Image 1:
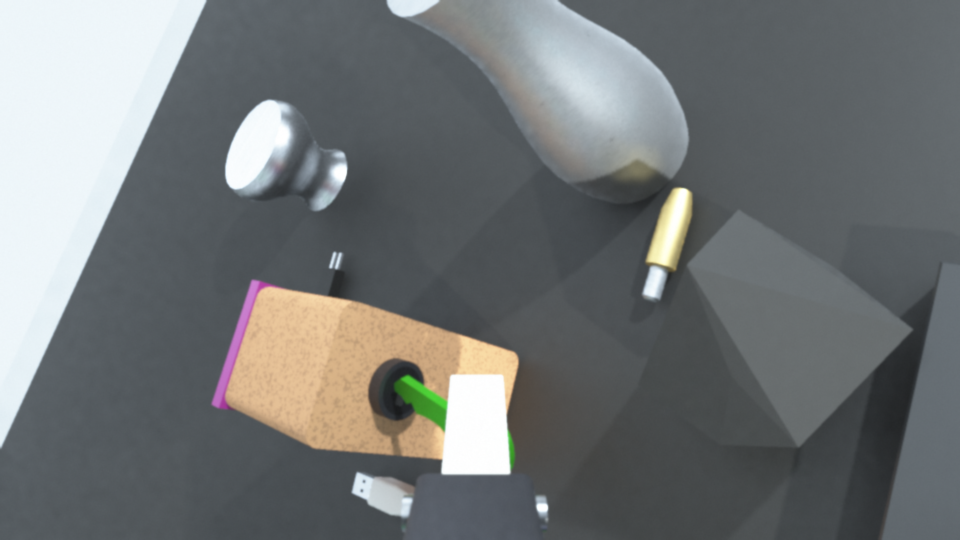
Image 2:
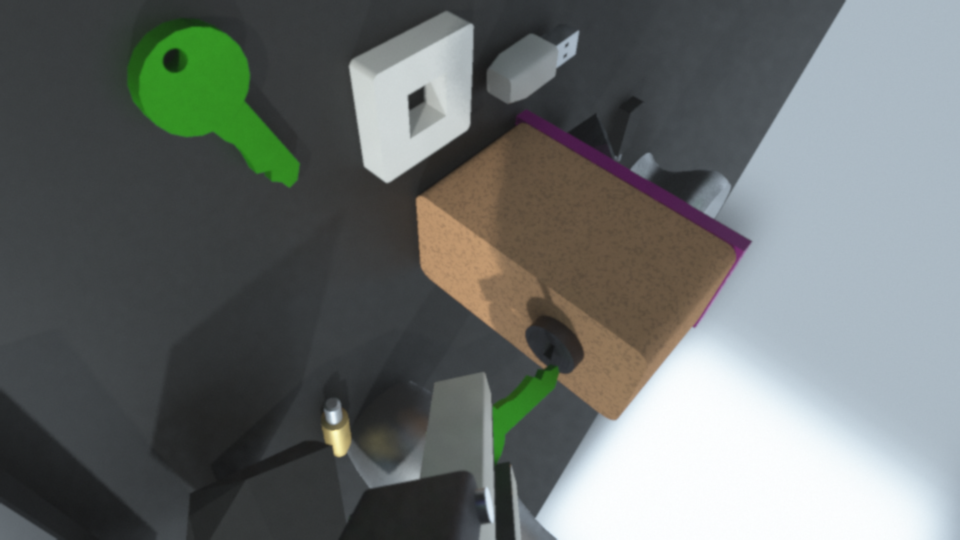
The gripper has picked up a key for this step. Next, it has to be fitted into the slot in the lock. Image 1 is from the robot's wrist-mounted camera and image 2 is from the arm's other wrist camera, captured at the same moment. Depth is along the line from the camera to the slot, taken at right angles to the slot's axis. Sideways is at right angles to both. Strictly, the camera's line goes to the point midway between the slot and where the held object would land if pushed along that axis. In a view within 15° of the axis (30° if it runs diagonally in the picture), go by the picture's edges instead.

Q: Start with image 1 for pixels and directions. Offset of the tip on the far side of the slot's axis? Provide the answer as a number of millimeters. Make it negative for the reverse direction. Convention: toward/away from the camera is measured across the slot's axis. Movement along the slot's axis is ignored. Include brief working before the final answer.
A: Image 1: tip at [398, 385], slot at [402, 390]
Image 2: tip at [554, 368], slot at [548, 350]
Let g be the gap along the axis, d the offset away from image 1's camera, and s the offset downward in image 1
s ≈ -1.1 mm
In image 1 it looks -1.5 mm out along the axis: 0.68 g + 0.73 d = -1.5
In image 2 it looks 4.6 mm across the axis (right is positive): -0.99 d - 0.16 s = 4.6
Solving: g = 2.6 mm, d = -4.5 mm
So: -4.5
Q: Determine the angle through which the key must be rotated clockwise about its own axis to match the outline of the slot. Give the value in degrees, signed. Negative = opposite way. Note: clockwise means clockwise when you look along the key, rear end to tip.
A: 33
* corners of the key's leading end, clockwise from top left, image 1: [394, 383], [401, 379], [402, 387], [394, 390]
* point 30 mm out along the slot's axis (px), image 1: [480, 415]
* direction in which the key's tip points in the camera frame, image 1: [-0.69, -0.27, 0.67]
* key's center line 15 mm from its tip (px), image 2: [520, 399]
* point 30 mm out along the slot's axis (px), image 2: [475, 426]
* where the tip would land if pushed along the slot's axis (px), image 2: [560, 362]
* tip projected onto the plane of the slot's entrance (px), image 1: [392, 383]
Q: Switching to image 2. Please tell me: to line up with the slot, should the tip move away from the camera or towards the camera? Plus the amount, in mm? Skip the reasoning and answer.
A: 0.5 mm towards
